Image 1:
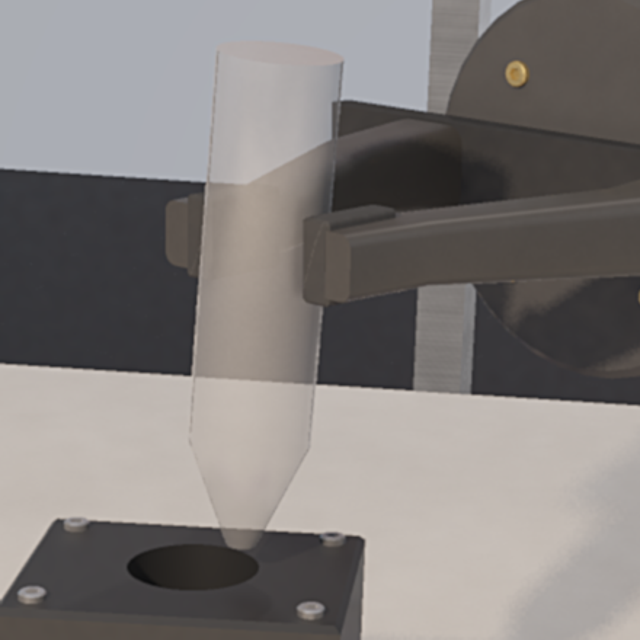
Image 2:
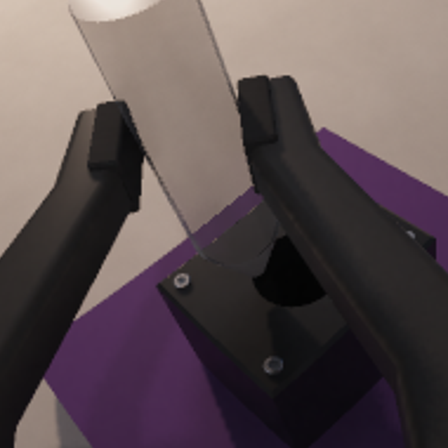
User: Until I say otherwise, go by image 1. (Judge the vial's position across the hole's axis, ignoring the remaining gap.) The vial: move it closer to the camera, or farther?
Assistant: Farther

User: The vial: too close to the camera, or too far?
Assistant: Too close

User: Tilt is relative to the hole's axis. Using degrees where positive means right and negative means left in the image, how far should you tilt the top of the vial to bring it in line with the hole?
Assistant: -2.6°

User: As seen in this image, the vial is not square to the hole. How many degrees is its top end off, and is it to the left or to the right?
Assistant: 2.6 degrees, to the right

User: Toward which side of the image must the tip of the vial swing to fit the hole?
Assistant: Right

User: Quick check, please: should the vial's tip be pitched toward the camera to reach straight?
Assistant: Yes

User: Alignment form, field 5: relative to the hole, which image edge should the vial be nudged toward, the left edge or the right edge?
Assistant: Left edge

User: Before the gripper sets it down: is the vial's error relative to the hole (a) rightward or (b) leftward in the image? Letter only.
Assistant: a
